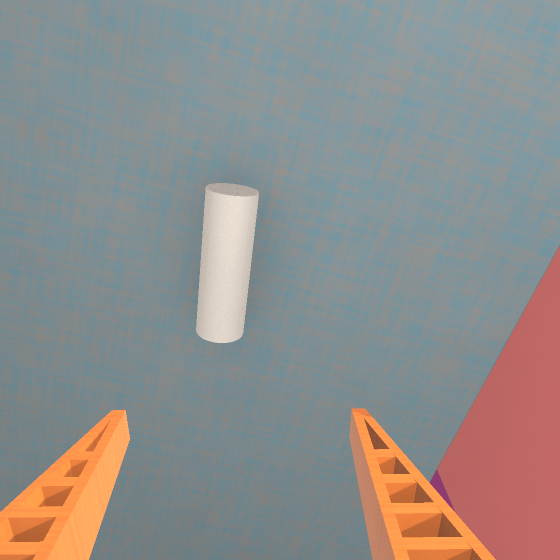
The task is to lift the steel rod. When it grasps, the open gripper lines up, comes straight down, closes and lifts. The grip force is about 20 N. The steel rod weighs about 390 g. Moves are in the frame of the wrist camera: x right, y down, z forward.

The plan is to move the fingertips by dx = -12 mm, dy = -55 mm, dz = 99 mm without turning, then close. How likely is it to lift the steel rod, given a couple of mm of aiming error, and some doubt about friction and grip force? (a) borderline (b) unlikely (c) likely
b
